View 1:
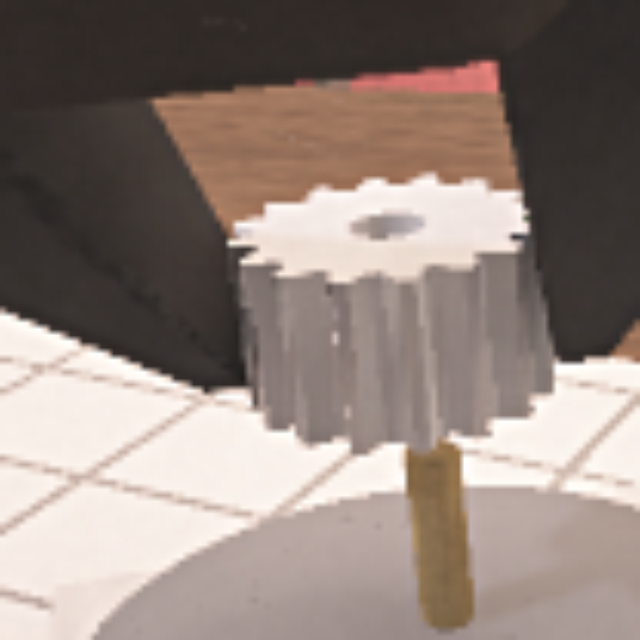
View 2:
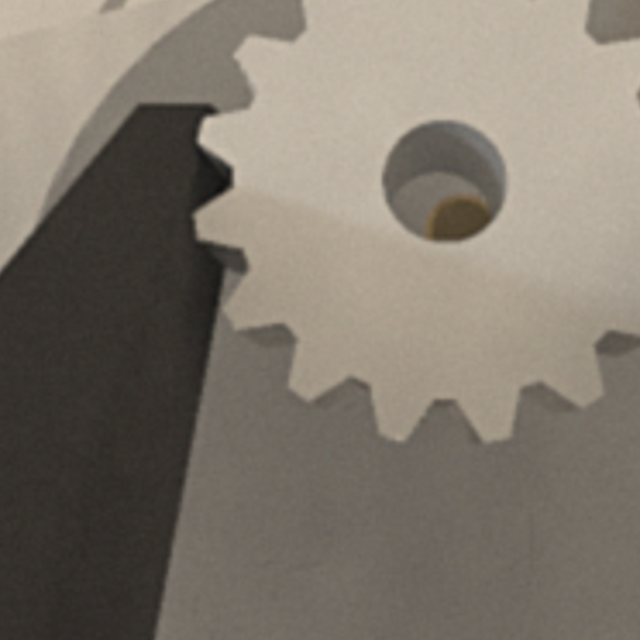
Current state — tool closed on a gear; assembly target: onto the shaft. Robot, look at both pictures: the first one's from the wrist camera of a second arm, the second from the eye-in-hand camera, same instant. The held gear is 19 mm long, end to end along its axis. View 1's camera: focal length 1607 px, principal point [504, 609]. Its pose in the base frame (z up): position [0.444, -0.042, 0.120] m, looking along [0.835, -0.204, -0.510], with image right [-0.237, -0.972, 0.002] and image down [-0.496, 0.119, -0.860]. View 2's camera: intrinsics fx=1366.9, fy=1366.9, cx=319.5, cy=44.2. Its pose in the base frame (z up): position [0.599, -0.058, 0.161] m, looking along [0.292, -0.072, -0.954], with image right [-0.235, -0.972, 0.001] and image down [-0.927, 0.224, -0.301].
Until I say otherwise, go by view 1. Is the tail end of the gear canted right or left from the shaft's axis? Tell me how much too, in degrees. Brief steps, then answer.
Leading end at [404, 386]
10 mm back along its center line: [396, 305]
If it were straight, that would be at [395, 305]
The difference has a component of 0.6 px right
At about 8.8 px/mm, that's 0.6 / 8.8 = 0.1 mm
Its tail end leans asin(0.1 / 10) = 1° that way, so its leading end points left
=> 1° right

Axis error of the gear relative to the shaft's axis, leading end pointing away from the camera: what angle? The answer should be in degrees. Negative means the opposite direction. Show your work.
Leading end at [404, 386]
10 mm back along its center line: [396, 305]
If it were straight, that would be at [395, 305]
The difference has a component of 0.0 px closer to the camera
At about 3.15 px/mm, that's 0.0 / 3.15 = 0.0 mm
Its tail end leans asin(0.0 / 10) = 0° that way
=> 0
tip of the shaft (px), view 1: [431, 447]
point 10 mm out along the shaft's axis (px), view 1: [423, 370]
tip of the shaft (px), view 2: [463, 231]
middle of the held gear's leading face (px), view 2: [439, 224]
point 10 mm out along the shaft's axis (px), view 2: [467, 212]
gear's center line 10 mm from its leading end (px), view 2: [441, 203]
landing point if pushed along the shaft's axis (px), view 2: [437, 239]
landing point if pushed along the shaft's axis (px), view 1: [411, 451]

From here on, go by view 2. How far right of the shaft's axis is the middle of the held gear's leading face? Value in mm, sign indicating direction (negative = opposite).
-2.3

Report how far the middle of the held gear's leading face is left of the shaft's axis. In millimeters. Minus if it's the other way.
2.3
